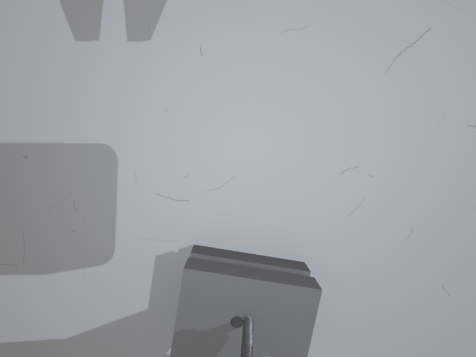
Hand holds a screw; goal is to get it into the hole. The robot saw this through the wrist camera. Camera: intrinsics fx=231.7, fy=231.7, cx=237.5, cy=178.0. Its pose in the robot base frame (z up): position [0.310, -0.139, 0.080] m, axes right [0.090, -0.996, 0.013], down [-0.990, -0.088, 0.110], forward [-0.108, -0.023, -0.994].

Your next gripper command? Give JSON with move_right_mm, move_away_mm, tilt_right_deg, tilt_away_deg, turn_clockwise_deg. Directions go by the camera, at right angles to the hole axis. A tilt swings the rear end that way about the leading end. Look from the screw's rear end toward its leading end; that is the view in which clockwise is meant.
{"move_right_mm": -3.4, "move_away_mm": 0.7, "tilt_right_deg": 6, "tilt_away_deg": -6, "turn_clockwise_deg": 0}

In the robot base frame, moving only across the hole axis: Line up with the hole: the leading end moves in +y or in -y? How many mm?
+y, 3 mm

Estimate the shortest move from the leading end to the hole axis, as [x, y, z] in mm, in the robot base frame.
[-1.1, 3.2, 0.0]

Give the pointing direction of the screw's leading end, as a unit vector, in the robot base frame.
[0.11, -0.08, -0.99]
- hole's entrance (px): [236, 322]
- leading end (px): [248, 320]
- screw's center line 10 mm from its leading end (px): [246, 352]
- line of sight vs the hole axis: 38 degrees
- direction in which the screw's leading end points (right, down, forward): [0.08, -0.21, 0.97]

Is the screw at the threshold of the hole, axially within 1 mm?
yes
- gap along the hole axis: 0 mm
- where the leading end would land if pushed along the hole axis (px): [248, 319]
